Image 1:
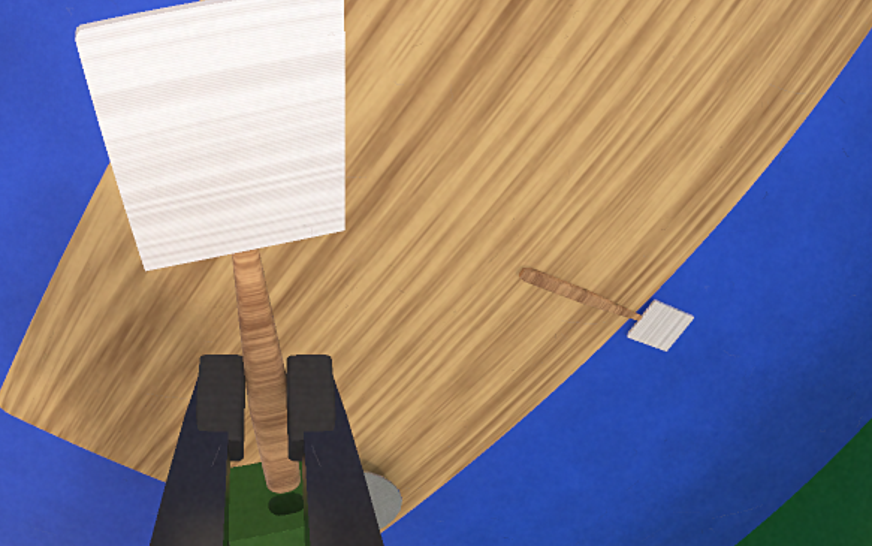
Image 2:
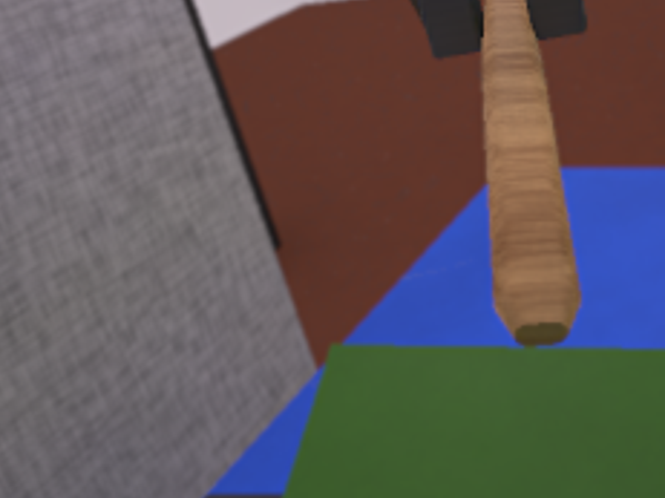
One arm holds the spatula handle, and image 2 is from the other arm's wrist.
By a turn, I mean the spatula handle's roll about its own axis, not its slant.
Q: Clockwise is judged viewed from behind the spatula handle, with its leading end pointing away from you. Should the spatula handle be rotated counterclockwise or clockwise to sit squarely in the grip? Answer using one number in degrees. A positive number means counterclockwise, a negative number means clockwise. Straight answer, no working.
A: -12
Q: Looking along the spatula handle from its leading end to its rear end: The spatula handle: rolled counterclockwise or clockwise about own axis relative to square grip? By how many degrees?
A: Clockwise, 12 degrees
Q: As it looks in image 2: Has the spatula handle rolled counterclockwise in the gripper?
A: No
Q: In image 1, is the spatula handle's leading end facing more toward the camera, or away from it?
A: Away
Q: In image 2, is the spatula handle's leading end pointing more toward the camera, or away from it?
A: Toward
